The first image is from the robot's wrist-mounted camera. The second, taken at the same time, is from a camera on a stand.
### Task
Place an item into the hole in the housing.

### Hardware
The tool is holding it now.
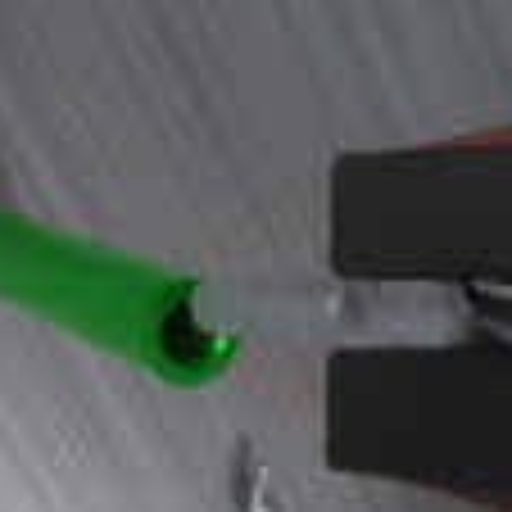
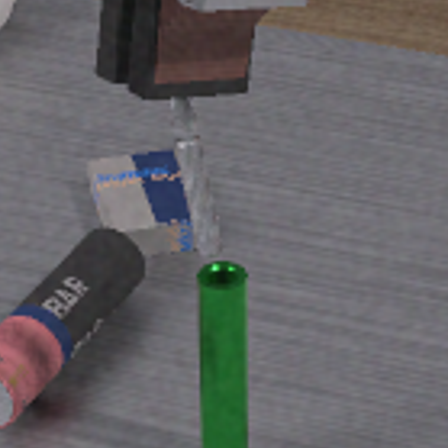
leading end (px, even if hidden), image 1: (214, 305)
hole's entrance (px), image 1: (193, 332)
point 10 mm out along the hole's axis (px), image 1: (243, 354)
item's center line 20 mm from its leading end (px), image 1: (311, 309)
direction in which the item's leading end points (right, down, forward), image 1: [-0.44, -0.03, 0.90]
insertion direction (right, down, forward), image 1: [-0.52, -0.20, 0.83]
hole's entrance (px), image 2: (222, 275)
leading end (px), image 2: (211, 252)
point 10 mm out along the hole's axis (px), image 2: (221, 237)
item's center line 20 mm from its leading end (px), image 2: (193, 172)
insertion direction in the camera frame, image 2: [0.03, 0.77, 0.63]
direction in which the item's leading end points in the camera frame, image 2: [0.20, 0.81, 0.55]
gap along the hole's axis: 4 mm
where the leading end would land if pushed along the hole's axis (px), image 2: (211, 268)
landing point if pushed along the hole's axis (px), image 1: (193, 297)
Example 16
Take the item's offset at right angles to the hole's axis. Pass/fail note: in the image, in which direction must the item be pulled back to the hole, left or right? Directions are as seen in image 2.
Right
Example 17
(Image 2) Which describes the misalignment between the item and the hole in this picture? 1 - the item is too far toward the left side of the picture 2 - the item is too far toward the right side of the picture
1
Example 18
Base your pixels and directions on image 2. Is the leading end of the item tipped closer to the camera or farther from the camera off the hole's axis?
closer
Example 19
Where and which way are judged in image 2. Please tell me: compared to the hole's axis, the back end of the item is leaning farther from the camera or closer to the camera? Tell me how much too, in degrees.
5° farther
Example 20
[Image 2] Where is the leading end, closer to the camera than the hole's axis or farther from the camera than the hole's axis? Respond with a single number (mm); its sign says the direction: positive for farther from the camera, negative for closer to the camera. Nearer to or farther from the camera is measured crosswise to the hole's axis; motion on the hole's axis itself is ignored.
3
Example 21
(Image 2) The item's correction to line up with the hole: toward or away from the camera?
Toward
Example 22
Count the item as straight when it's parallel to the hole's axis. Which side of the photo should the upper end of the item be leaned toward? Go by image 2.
The right.
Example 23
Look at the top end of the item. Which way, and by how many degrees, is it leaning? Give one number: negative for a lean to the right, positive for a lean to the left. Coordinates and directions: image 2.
+10°
